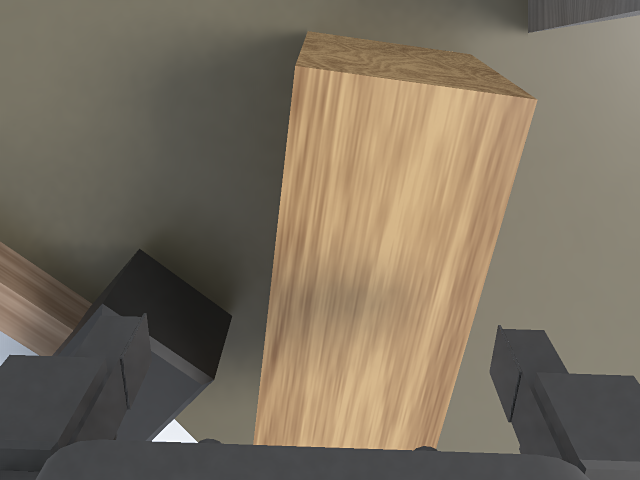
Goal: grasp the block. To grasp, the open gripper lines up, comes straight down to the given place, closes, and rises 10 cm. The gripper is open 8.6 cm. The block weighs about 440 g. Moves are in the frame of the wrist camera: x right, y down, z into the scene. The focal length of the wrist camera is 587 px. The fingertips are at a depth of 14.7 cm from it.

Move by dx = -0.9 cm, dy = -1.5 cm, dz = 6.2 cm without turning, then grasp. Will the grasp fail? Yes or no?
Yes

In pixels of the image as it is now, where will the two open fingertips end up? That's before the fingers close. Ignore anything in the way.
(175, 267) and (417, 275)
